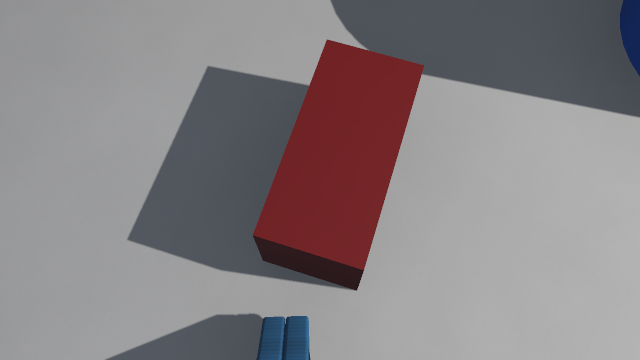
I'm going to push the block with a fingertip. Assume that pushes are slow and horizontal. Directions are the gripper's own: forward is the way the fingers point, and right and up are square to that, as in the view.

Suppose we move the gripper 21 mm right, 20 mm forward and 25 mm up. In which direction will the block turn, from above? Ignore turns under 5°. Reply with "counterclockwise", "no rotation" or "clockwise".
counterclockwise
